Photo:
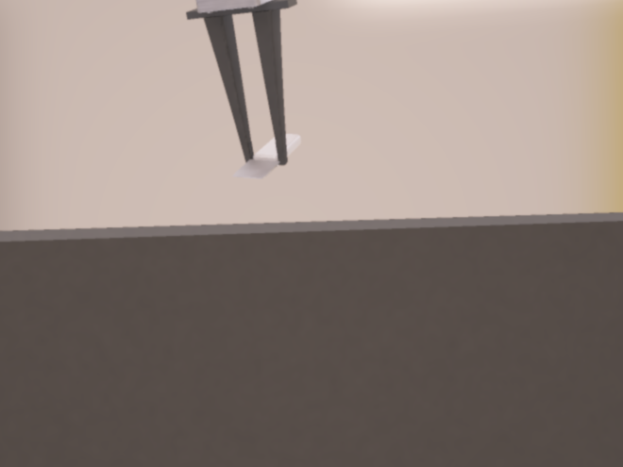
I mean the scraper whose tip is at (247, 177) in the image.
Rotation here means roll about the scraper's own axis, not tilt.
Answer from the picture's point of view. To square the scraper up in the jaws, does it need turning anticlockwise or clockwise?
anticlockwise

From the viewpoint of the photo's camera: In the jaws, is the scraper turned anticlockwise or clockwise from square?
clockwise

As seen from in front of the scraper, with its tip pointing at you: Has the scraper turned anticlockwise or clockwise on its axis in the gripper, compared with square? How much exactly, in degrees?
clockwise, 6°
